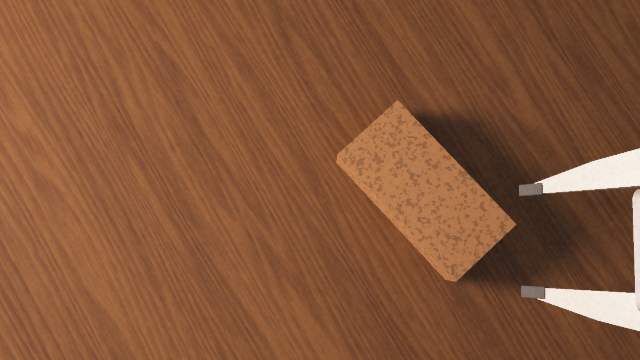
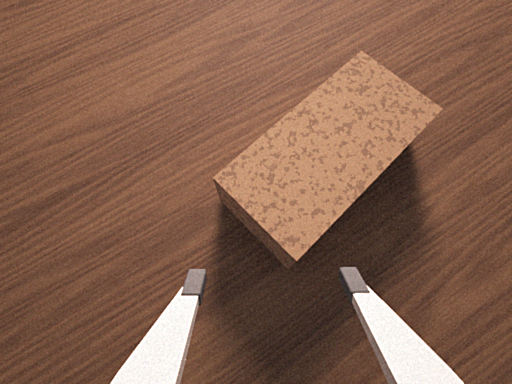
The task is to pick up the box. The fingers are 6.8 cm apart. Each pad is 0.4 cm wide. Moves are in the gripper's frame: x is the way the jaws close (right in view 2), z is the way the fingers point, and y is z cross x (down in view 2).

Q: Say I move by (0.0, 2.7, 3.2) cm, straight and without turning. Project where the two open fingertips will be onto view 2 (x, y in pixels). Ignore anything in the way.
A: (216, 280) and (321, 278)

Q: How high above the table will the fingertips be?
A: -0.6 cm

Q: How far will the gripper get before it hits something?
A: About 3.4 cm

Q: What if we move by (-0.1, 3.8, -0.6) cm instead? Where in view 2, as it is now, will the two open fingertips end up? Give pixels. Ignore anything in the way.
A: (207, 341) and (332, 339)

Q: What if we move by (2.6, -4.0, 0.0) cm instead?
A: (257, 201) and (401, 200)

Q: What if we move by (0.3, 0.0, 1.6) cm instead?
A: (216, 257) and (336, 256)
